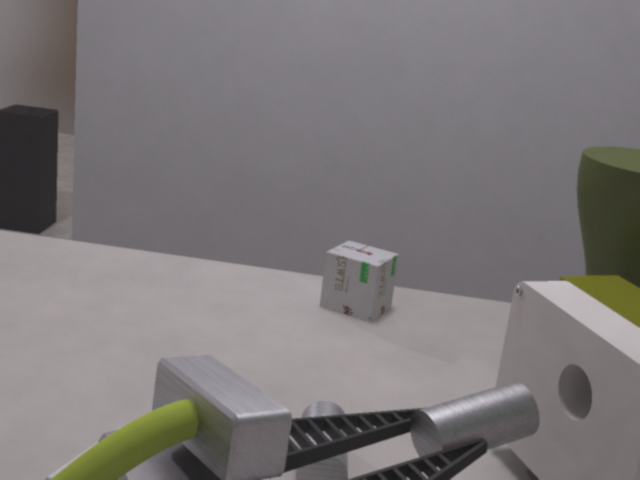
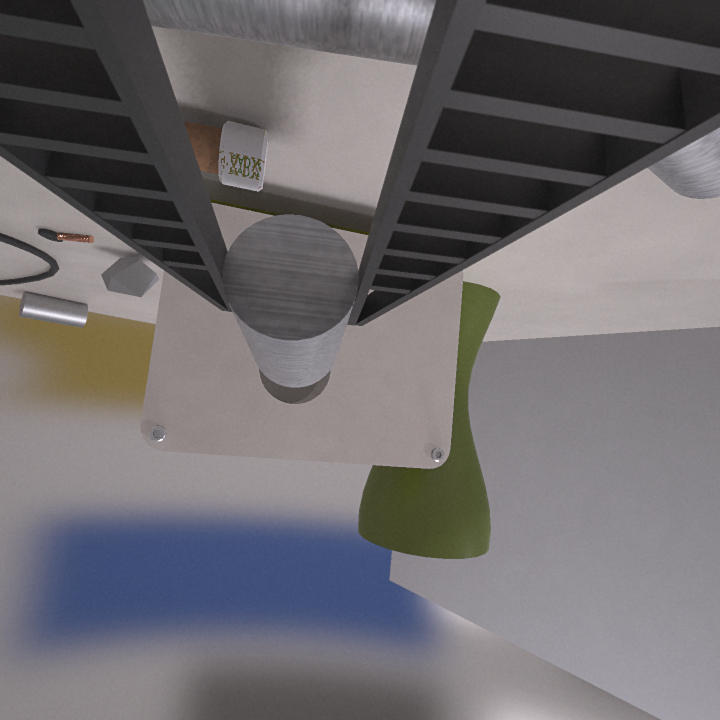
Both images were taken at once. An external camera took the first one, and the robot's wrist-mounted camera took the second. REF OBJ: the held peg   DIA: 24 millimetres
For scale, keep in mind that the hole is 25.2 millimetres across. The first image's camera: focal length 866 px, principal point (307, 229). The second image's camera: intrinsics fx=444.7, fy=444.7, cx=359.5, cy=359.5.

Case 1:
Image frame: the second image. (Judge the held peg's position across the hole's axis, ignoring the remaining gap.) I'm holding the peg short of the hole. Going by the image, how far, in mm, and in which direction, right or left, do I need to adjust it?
4 mm, right

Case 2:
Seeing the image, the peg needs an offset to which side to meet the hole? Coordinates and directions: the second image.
The right

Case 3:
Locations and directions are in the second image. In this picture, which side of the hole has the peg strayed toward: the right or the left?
It has strayed toward the left.

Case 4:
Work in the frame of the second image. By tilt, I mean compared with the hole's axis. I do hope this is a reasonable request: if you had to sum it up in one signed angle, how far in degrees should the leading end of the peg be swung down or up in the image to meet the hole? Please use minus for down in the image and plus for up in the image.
+8°

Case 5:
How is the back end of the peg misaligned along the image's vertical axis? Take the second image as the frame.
Tilted up

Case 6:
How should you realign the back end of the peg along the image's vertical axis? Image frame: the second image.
Tilt it down

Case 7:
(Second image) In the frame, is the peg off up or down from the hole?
up

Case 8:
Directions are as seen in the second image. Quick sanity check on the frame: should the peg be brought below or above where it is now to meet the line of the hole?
Below

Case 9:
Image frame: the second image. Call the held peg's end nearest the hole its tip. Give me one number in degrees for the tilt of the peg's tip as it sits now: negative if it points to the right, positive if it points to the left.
-9°

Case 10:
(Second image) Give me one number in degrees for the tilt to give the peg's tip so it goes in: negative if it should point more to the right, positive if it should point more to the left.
+9°

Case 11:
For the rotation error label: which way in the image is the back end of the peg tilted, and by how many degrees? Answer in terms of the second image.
Left, 9°
